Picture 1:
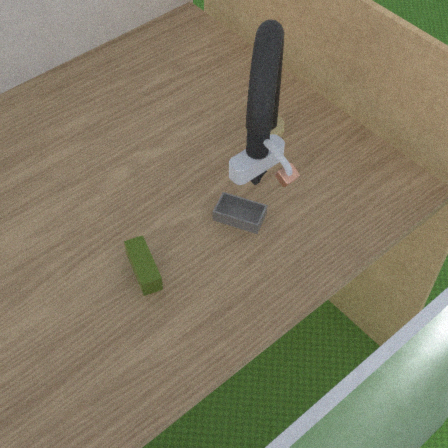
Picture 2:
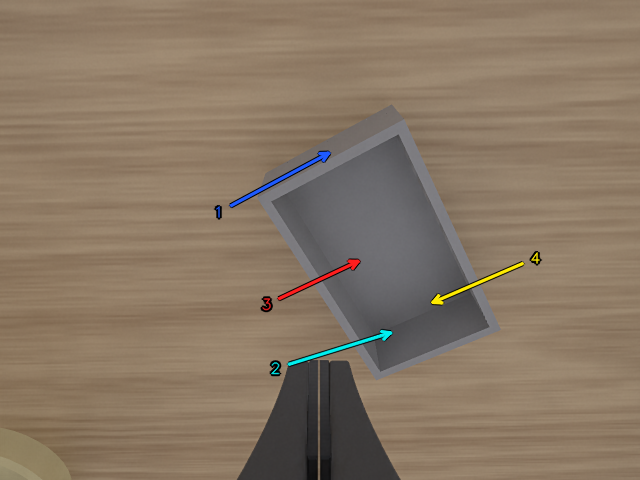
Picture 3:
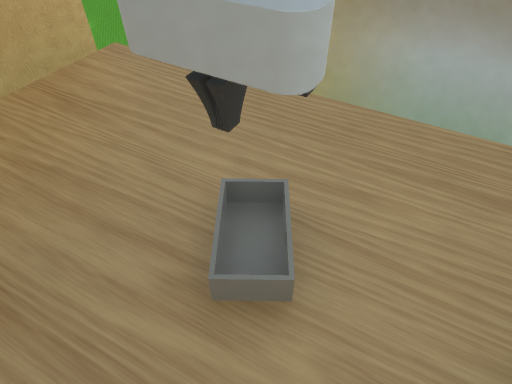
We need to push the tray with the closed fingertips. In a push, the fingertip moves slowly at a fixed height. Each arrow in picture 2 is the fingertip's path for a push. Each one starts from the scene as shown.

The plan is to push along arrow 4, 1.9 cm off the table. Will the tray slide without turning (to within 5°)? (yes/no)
no

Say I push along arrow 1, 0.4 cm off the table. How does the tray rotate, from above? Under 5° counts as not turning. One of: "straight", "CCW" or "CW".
CW
